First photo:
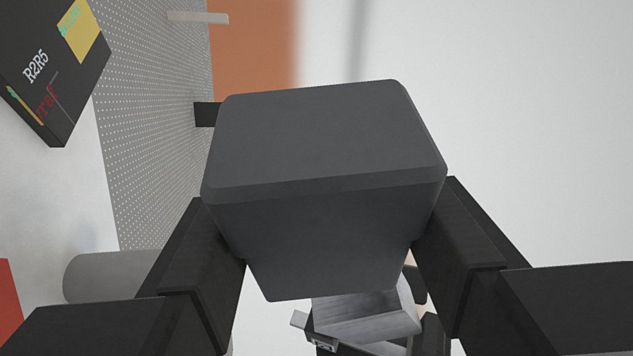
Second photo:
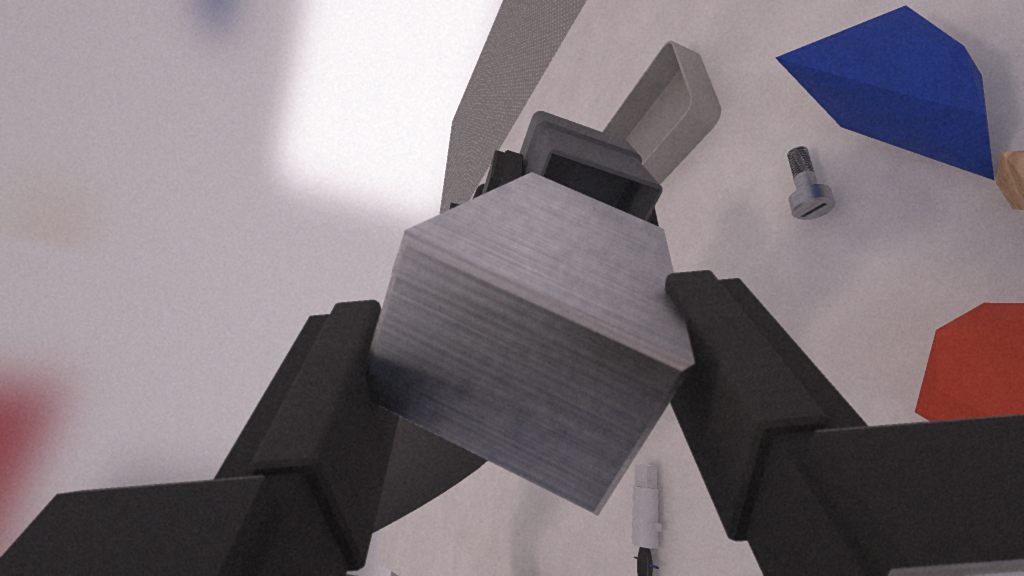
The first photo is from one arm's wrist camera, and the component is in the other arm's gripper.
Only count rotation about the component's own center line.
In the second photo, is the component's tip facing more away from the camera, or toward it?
Away
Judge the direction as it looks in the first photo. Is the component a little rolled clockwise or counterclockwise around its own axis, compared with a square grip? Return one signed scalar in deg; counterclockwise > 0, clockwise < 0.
26.5
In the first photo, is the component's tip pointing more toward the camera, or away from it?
Toward
